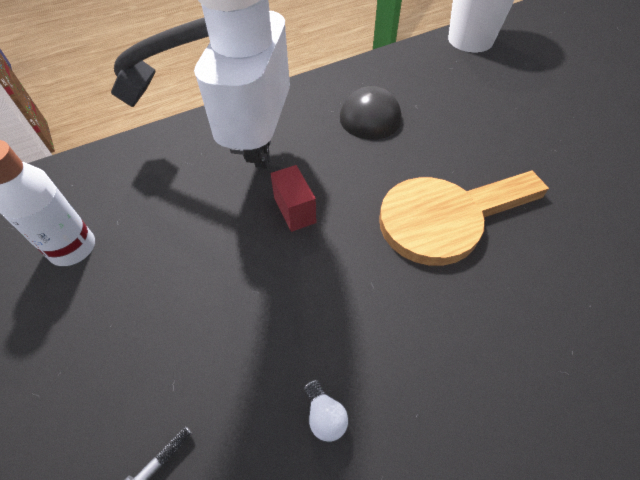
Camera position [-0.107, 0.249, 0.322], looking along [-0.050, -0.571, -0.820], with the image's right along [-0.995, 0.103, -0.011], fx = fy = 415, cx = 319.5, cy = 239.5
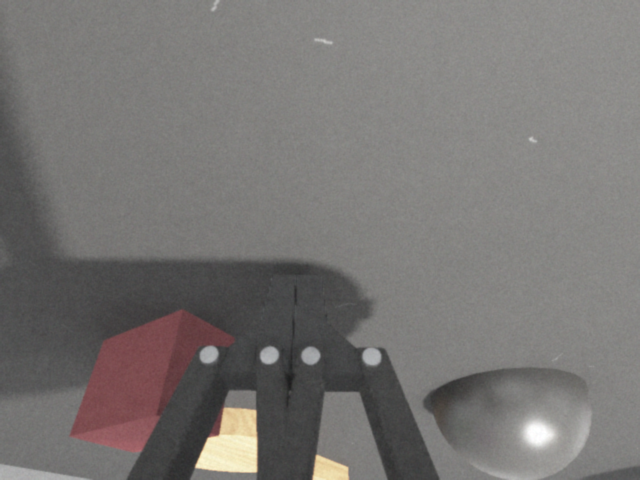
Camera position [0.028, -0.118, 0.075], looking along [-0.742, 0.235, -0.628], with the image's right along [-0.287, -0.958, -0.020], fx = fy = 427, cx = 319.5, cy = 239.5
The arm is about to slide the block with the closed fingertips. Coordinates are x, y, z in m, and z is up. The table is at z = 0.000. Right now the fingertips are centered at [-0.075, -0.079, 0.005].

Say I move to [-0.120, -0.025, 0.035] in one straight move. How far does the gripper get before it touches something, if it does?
About 0.040 m

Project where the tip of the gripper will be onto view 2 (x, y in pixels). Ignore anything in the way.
[194, 441]

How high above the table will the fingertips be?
0.035 m
